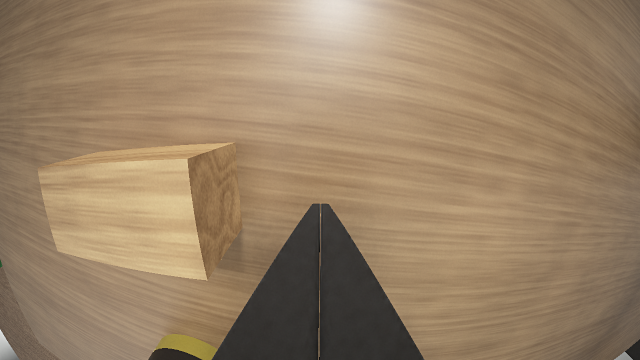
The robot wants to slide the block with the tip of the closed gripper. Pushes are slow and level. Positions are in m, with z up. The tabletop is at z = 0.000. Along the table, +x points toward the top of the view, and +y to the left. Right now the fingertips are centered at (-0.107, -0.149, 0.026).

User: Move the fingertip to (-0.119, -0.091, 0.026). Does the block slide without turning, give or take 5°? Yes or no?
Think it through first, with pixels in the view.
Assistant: The push goes from (320, 210) to (183, 236).
In the view, it goes mostly left.
The center of mass is at (133, 199).
The push's line passes below the center of mass.
Pushing left, below the center of mass, turns it clockwise.
Answer: No

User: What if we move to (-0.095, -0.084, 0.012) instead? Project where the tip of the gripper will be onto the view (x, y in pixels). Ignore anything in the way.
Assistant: (175, 172)
